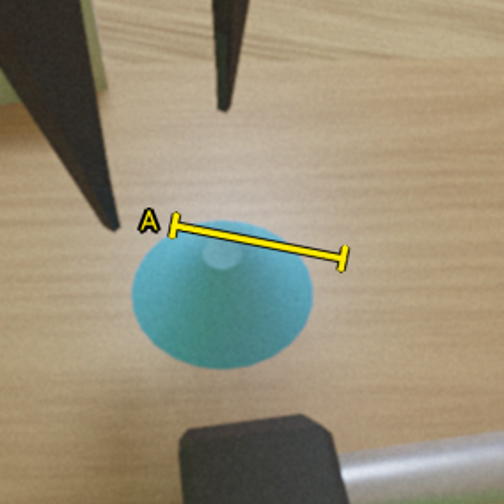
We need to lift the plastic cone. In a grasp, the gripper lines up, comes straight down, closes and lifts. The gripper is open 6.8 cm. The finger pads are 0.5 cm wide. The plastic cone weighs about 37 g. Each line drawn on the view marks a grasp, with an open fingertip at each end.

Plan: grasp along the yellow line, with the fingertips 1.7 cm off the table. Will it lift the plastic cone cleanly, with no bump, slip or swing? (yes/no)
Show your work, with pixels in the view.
Open fingertips: [174, 225] and [343, 258]
Way in: clear.
The fingers overlap it by 0.3 cm from their tips.
They meet a corner or a slope.
That's too steep for friction to hold.
Answer: no
